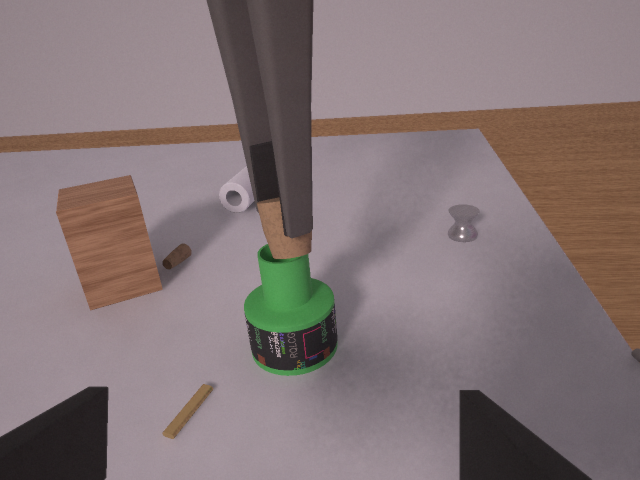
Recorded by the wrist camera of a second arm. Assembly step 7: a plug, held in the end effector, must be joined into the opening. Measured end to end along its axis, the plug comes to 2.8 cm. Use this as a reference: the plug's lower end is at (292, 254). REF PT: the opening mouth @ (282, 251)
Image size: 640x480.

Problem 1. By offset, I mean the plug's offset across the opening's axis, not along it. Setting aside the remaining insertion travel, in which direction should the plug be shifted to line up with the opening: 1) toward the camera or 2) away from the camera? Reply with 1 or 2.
2
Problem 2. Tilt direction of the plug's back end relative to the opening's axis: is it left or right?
Left
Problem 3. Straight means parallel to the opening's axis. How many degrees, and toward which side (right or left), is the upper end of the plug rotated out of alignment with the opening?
2° to the left
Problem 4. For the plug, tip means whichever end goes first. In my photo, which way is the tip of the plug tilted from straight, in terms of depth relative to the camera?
Toward the camera
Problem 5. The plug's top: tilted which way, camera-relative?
Away from the camera.
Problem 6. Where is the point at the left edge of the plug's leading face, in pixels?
(273, 257)
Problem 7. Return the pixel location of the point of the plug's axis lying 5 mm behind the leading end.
(290, 244)
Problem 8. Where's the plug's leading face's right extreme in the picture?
(311, 250)
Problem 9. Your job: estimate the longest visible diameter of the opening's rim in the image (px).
46 px
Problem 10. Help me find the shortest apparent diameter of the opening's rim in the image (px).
21 px
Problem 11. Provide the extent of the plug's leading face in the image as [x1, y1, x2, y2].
[273, 249, 311, 259]
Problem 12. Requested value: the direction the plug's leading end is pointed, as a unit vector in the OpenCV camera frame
[0.16, 0.98, 0.16]
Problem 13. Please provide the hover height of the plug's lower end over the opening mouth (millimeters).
9.9 mm
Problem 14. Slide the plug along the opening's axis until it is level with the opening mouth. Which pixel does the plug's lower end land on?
(294, 270)
